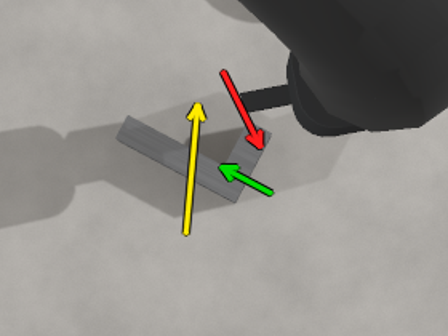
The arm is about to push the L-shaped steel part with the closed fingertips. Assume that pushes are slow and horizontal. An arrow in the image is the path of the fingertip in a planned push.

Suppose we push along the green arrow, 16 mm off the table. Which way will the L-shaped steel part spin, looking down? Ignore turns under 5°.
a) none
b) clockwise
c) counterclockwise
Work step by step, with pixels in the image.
The push goes from [270, 193] to [222, 167].
In the image, it goes mostly left.
The center of mass is at [200, 157].
The push's line passes through the center of mass.
Pushing left, through the center of mass, slides it with almost no turn.
Answer: a
